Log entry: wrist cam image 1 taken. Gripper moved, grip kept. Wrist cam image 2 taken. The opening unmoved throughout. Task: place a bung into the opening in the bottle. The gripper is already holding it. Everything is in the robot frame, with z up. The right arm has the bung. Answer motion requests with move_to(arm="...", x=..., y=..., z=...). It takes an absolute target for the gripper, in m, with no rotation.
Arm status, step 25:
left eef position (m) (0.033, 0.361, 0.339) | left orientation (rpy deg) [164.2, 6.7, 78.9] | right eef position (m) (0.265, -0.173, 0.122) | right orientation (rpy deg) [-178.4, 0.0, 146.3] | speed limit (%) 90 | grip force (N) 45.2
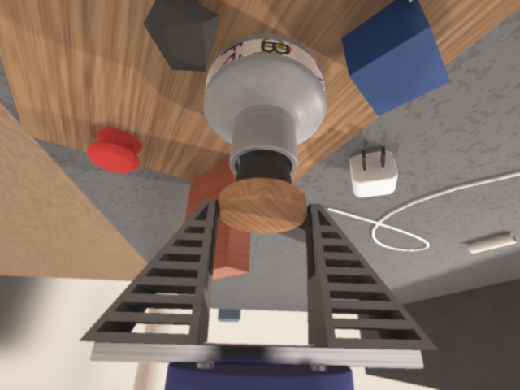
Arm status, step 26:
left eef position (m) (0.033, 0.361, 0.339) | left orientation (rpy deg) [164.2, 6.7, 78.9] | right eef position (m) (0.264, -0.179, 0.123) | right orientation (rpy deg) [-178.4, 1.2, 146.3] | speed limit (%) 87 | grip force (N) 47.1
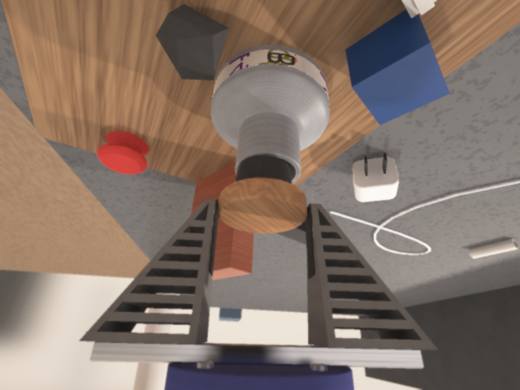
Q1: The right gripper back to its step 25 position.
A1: move_to(arm="right", x=0.265, y=-0.173, z=0.122)

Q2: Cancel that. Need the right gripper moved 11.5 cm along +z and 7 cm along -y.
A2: move_to(arm="right", x=0.264, y=-0.249, z=0.238)
